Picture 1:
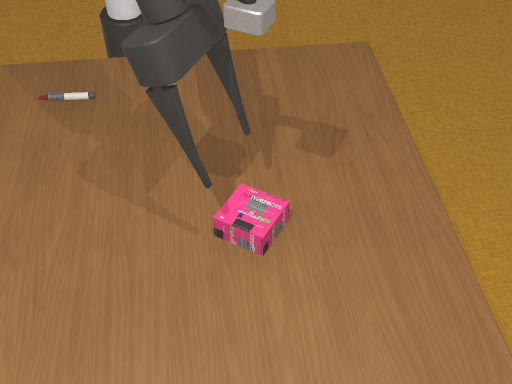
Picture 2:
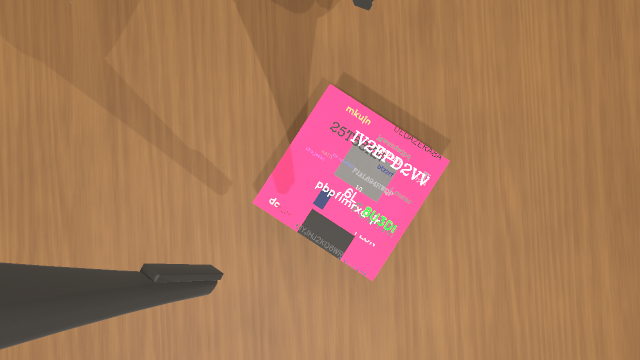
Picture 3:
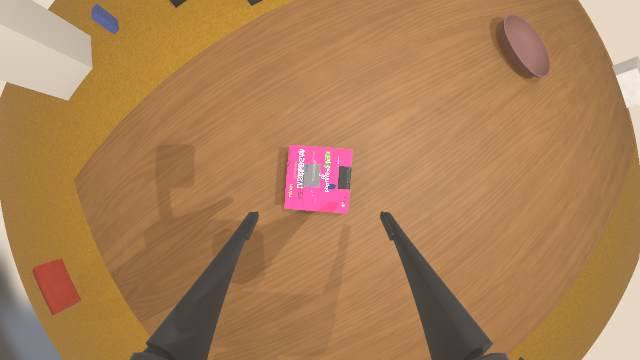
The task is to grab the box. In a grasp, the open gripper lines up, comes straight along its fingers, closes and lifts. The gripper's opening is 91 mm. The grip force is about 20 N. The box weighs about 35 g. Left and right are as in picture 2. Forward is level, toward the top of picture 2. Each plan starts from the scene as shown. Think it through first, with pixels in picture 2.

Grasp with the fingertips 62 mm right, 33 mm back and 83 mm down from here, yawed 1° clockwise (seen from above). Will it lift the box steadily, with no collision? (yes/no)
Open fingertips: [383, 307] and [473, 145]
Their height above the table: 20 mm
Way in: clear.
Between the pads: nothing. They close 2 mm to the side of it.
Answer: no

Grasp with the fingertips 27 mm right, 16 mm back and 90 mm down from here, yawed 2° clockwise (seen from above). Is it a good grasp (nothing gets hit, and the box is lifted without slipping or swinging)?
Open fingertips: [309, 267] and [400, 113]
Their height above the table: 13 mm
Way in: clear.
The fingers overlap it by 21 mm from their tips.
Width at the pads: 66 mm
Once gripped, the pads press on it head-on.
Weight: about 35 g
Center of mass: [349, 182]
The pads can hold that.
Answer: Yes.
